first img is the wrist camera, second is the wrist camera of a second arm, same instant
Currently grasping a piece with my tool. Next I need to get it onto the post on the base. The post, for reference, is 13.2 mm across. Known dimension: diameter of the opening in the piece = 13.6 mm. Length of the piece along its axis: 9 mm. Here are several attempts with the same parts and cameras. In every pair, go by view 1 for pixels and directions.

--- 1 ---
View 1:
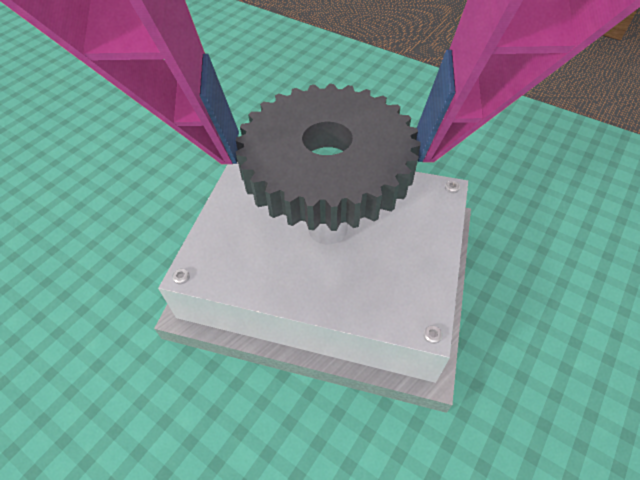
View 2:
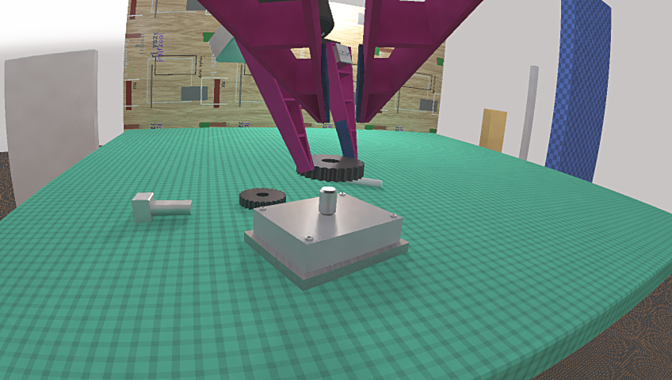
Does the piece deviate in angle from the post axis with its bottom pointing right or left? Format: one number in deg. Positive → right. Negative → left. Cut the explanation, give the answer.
0
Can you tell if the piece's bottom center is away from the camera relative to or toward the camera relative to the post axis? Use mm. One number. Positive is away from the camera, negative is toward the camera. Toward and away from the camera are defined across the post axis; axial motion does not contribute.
0

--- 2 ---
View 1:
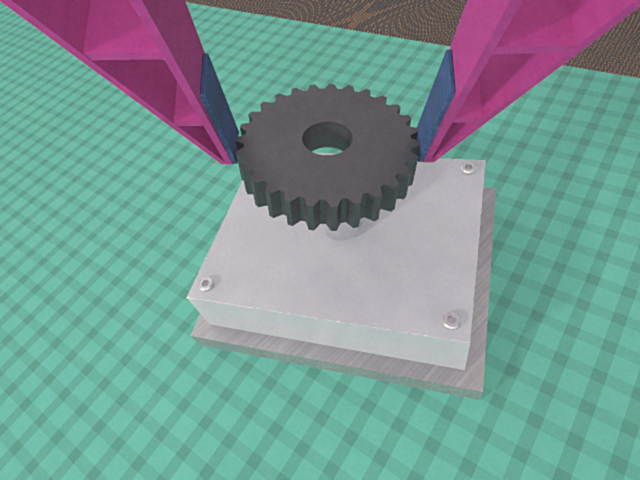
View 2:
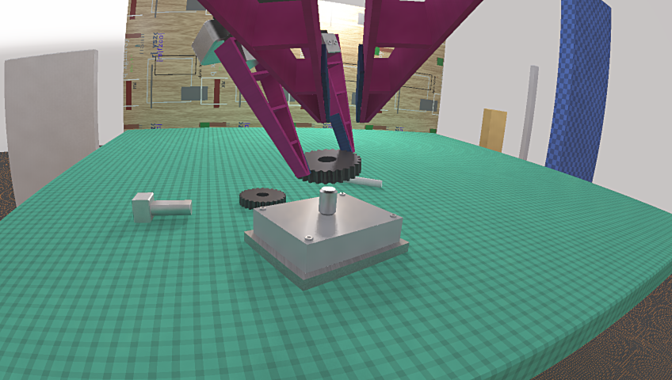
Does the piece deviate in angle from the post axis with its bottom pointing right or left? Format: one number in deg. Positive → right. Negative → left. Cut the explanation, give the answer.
-9
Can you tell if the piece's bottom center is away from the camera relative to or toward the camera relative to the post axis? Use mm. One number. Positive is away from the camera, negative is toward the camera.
-2

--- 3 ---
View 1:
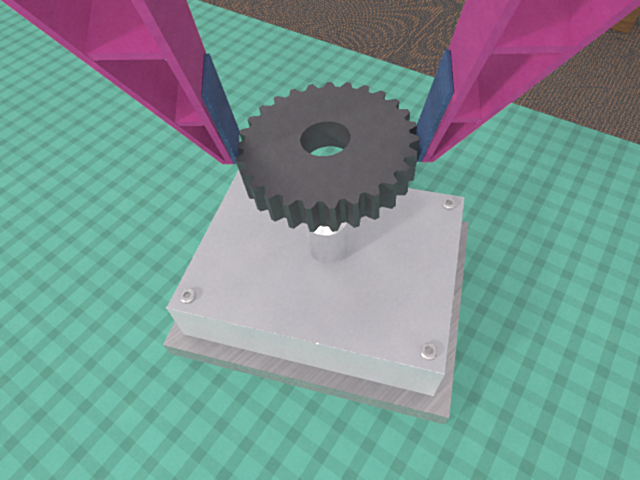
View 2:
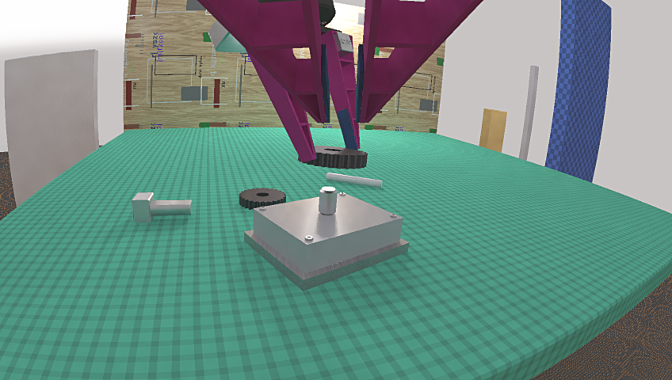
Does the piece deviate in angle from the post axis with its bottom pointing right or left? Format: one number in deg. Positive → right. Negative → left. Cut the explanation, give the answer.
4
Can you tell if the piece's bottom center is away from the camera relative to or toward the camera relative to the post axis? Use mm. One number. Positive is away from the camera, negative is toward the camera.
2

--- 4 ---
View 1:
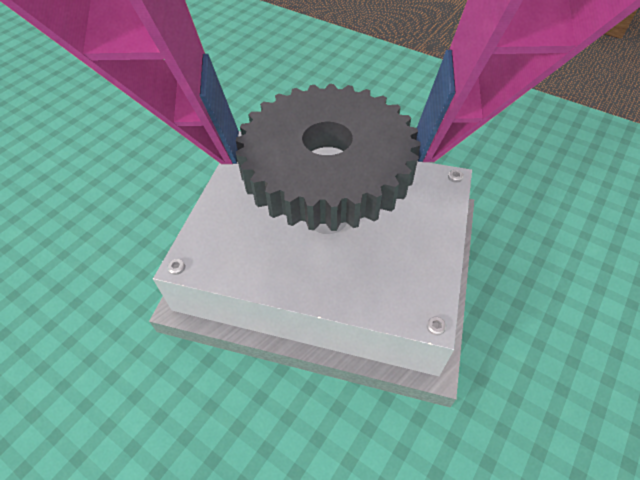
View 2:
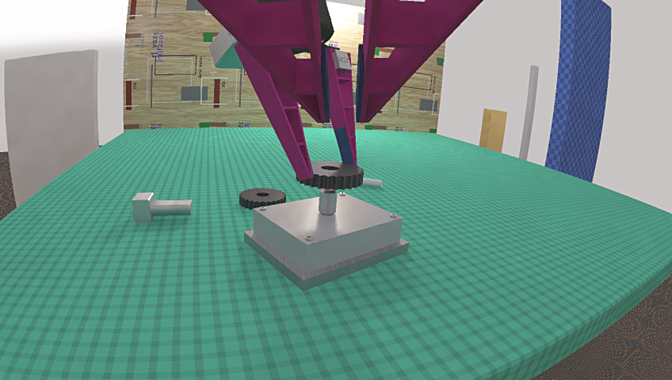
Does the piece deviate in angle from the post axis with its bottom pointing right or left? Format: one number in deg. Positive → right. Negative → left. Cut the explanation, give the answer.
0
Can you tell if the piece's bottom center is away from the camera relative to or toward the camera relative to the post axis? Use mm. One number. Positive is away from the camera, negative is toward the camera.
0

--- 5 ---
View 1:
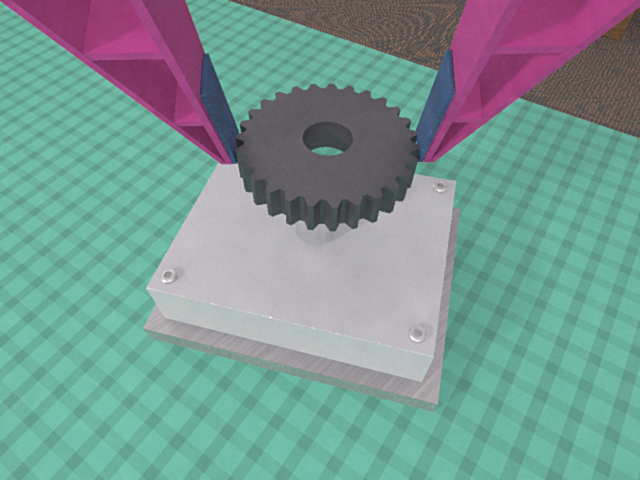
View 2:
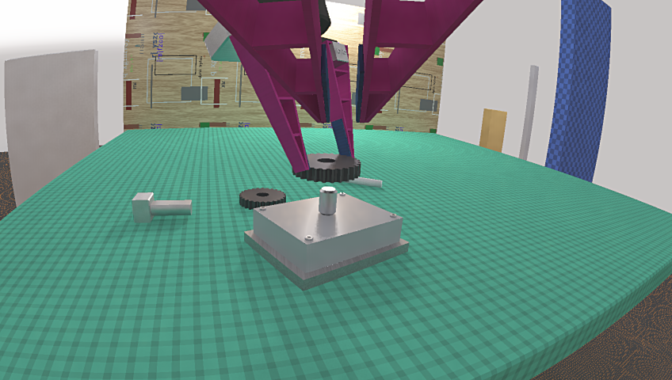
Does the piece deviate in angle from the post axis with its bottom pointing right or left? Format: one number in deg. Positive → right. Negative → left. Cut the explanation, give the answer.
-2
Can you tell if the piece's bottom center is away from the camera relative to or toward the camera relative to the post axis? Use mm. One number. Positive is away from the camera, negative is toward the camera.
0
